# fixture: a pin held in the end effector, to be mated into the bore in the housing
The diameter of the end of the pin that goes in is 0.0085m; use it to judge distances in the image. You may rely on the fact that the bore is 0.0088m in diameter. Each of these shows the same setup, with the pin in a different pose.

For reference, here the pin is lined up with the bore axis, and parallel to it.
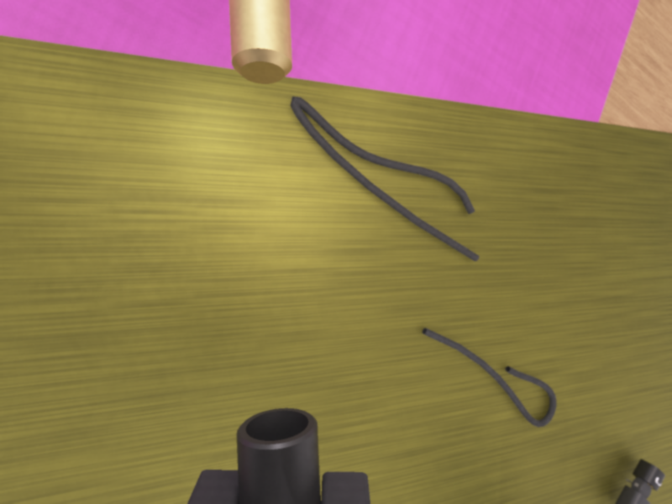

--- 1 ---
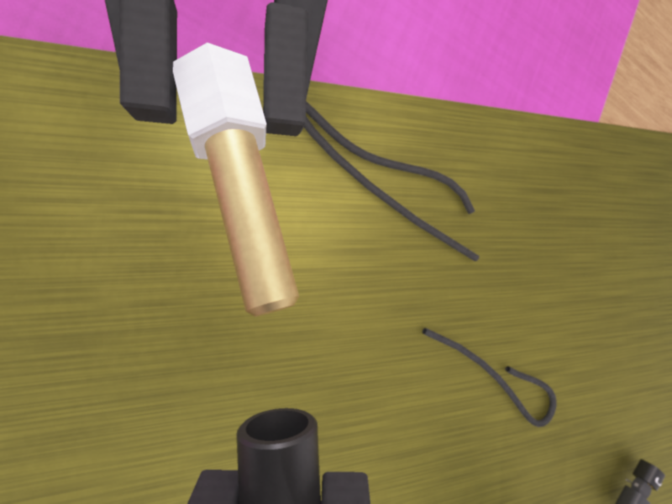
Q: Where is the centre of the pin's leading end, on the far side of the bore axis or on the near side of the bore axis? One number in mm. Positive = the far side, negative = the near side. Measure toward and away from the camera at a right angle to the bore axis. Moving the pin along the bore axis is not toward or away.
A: 4.6
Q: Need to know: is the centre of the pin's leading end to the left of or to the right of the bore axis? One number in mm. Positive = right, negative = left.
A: 0.3
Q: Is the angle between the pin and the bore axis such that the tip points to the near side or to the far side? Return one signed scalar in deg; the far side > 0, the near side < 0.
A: -12

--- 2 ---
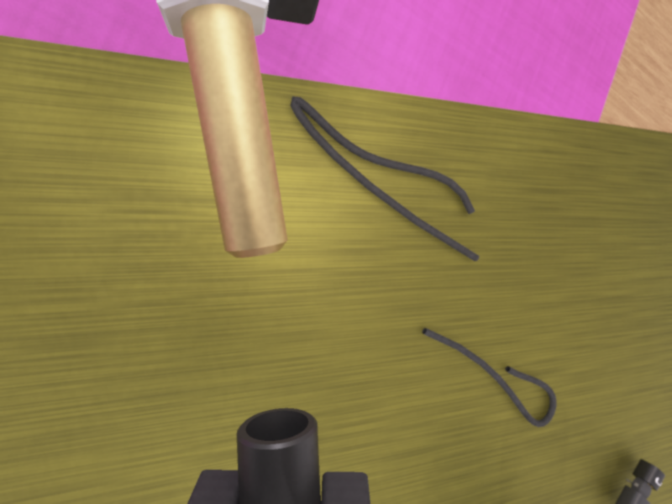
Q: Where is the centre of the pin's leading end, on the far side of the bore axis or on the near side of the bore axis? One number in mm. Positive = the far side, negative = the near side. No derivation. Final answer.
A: -1.8
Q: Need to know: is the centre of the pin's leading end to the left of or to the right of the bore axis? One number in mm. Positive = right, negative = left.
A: -1.7
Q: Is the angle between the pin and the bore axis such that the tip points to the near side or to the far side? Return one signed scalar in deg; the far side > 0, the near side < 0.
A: 8

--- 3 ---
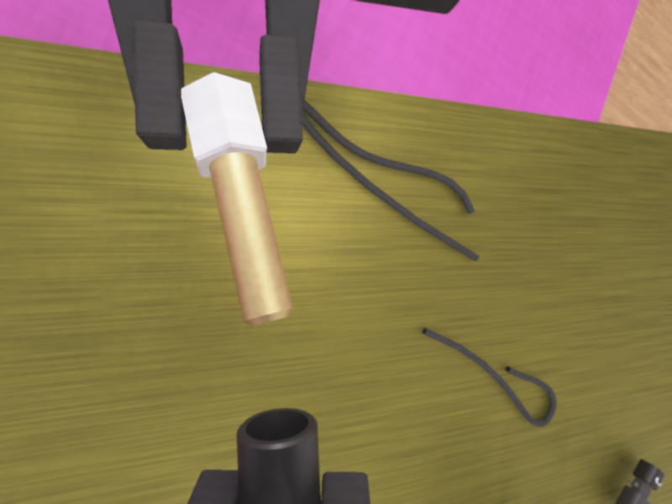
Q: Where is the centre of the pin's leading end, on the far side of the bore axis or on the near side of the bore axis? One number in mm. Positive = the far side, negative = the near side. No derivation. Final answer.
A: 9.3
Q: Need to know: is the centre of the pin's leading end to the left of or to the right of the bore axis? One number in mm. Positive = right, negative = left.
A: -0.5
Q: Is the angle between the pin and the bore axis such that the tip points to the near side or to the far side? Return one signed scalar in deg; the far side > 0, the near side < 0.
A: -12

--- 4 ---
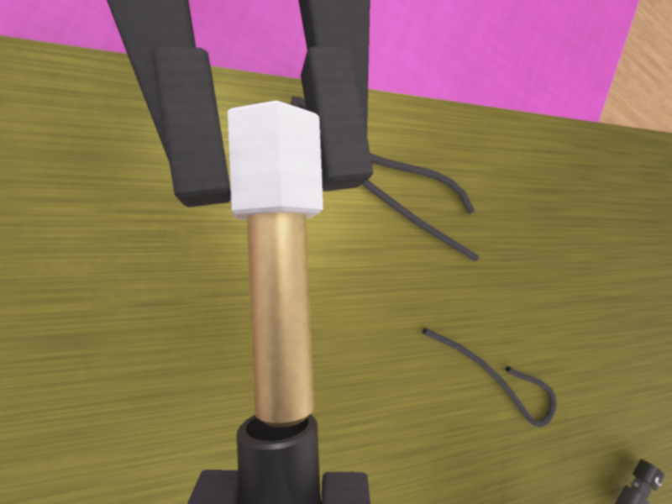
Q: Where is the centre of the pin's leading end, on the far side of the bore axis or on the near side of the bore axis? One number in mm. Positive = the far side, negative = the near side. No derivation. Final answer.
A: 0.7
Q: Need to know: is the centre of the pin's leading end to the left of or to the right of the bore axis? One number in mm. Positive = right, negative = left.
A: 1.1
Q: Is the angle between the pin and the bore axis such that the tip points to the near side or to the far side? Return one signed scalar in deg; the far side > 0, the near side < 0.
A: 0

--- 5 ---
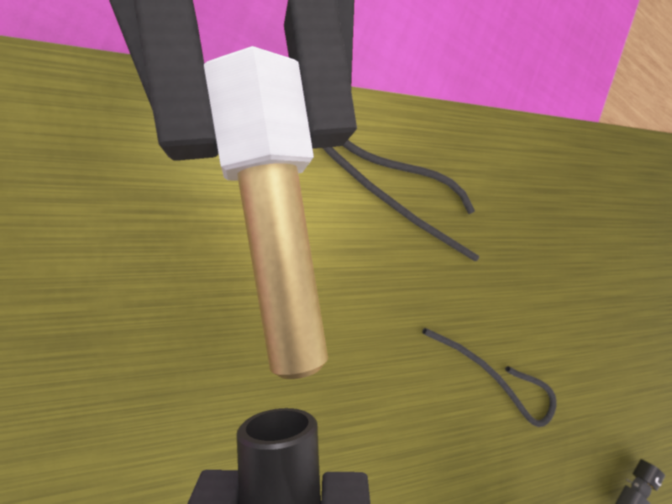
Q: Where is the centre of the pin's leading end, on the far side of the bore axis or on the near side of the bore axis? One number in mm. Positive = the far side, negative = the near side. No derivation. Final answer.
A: 0.5
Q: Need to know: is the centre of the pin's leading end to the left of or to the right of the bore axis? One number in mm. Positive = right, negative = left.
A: 3.6
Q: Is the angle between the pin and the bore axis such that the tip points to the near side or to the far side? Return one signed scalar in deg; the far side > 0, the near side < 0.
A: 1

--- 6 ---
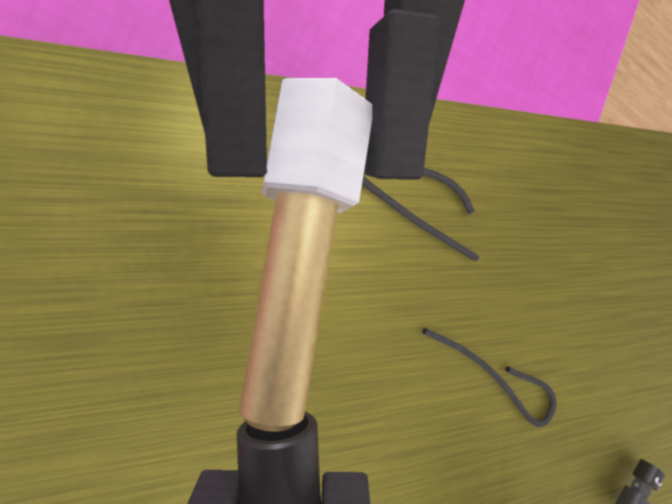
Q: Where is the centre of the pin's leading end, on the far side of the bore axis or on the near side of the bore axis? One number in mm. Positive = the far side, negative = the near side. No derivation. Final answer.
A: -4.5
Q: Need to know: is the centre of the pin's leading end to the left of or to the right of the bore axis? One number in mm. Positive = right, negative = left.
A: -1.0
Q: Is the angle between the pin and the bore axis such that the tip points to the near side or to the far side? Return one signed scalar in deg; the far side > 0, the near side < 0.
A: -2

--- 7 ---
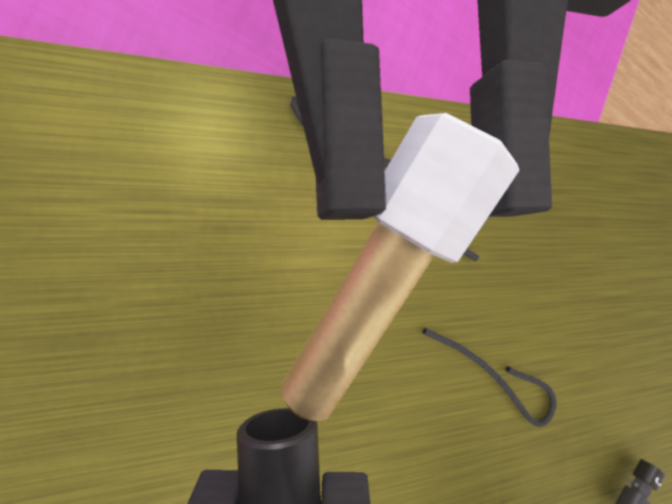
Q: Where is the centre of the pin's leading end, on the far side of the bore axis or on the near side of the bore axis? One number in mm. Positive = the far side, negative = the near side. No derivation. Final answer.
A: 1.7
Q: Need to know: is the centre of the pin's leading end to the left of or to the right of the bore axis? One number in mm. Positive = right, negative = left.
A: 3.8
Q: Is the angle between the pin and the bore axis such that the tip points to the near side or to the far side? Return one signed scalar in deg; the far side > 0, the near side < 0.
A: 19
